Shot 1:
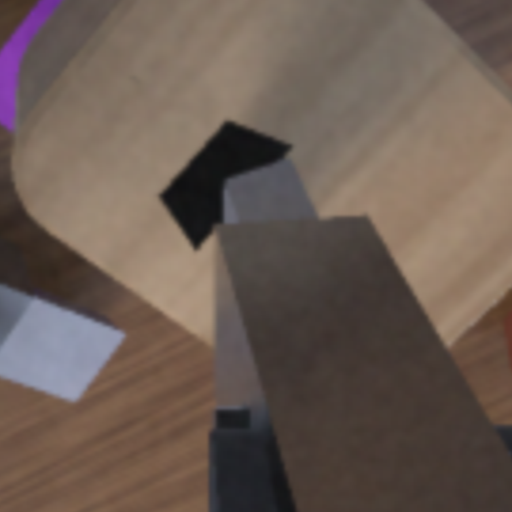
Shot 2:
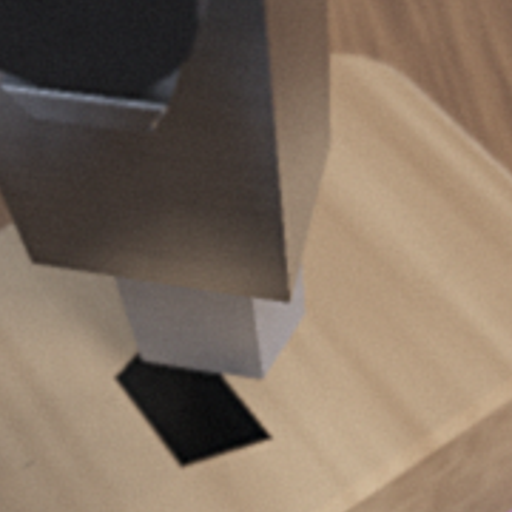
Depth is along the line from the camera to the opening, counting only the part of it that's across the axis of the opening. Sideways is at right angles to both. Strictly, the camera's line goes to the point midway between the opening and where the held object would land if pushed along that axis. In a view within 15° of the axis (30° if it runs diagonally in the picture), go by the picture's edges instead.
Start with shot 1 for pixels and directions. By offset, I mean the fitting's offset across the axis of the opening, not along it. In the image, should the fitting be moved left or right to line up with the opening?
Left

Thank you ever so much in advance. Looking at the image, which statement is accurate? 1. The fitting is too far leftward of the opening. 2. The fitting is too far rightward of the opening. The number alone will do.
2

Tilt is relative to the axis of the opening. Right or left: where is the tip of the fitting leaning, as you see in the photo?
right

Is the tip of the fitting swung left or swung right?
It's swung right.

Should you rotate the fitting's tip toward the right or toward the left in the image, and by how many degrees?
Toward the left, 2°

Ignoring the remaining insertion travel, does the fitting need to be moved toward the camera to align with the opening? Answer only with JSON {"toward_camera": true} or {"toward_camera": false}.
{"toward_camera": true}

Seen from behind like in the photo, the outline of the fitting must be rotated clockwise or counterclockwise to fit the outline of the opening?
clockwise
